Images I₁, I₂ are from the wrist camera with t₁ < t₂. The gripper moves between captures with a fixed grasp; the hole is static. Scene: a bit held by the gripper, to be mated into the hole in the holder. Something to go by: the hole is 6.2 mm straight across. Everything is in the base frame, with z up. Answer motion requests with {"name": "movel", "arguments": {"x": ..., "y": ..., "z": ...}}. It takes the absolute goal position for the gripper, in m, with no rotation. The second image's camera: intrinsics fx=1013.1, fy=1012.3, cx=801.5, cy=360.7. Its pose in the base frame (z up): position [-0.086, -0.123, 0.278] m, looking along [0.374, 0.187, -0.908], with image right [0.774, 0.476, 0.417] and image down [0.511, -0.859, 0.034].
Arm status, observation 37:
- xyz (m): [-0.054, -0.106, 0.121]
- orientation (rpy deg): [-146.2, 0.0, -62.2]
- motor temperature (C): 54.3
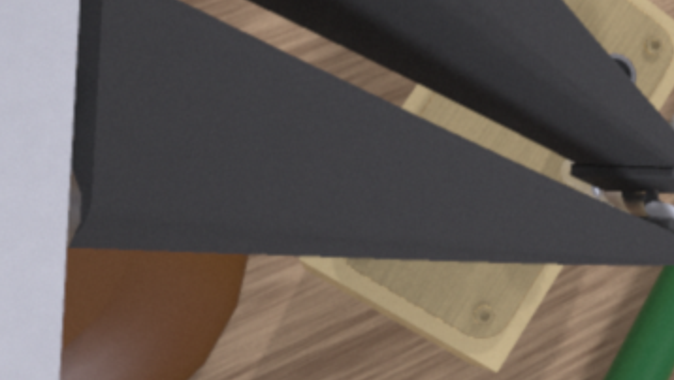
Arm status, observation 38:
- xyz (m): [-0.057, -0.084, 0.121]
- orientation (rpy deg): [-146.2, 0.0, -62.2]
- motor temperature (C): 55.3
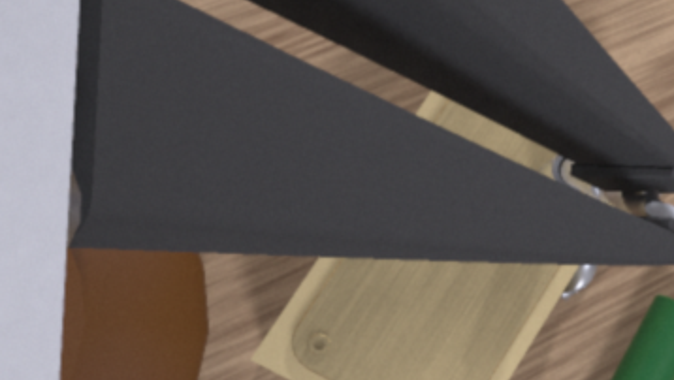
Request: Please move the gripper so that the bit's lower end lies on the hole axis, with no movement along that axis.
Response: {"name": "movel", "arguments": {"x": -0.057, "y": -0.084, "z": 0.121}}
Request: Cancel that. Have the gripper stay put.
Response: {"name": "movel", "arguments": {"x": -0.057, "y": -0.084, "z": 0.121}}
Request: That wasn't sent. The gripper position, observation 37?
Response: [-0.054, -0.106, 0.121]
